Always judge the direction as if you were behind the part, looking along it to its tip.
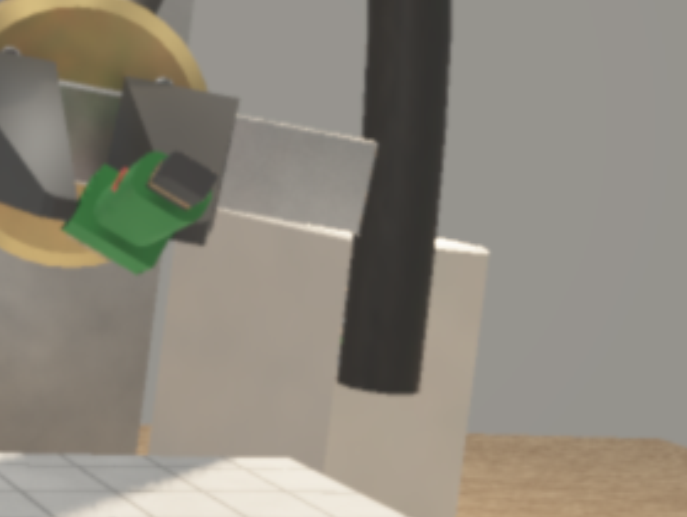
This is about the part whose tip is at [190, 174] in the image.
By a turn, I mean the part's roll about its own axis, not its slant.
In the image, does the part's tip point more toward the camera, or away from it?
toward
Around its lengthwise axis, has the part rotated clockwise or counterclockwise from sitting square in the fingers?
counterclockwise
